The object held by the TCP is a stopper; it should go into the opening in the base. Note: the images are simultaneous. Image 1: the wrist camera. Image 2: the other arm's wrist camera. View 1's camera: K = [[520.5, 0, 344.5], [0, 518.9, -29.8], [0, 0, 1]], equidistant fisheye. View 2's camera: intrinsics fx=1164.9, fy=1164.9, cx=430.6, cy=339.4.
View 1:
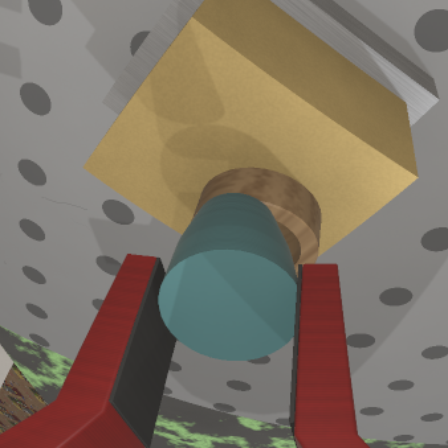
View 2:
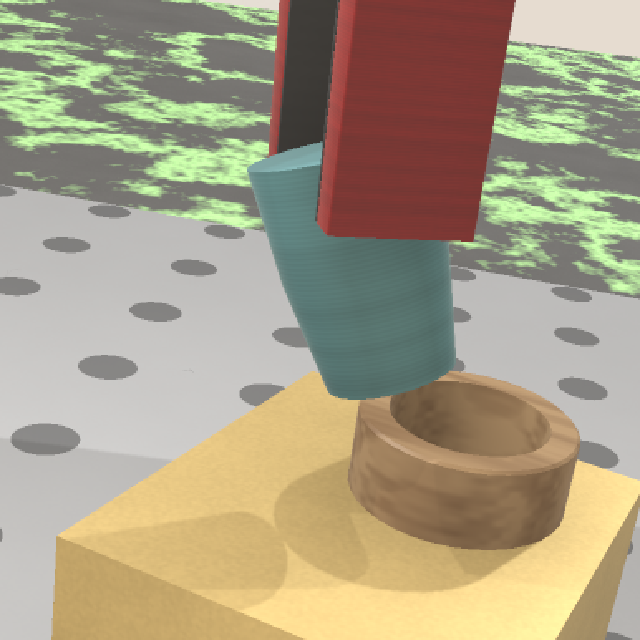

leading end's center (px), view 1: [235, 229]
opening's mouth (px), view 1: [252, 246]
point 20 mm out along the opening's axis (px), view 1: [238, 313]
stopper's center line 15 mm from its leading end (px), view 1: [233, 264]
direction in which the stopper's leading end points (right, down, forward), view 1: [-0.16, 0.03, 0.99]
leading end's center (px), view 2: [391, 373]
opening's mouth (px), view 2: [470, 416]
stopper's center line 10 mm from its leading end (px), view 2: [374, 300]
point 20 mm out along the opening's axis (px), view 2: [497, 279]
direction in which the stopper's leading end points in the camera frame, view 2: [0.21, 0.93, 0.29]
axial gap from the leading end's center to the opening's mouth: 7 mm
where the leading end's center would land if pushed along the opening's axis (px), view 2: [383, 419]
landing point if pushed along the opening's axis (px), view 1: [241, 208]

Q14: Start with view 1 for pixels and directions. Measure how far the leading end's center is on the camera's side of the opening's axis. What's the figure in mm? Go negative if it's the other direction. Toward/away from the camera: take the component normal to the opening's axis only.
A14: +12

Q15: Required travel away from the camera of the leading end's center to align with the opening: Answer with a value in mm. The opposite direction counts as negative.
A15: +12

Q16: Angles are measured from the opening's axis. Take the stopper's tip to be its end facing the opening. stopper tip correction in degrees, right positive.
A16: 5

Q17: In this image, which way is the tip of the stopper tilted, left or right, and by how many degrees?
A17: Left, 5 degrees

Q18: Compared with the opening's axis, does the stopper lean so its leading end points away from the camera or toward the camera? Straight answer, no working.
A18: away
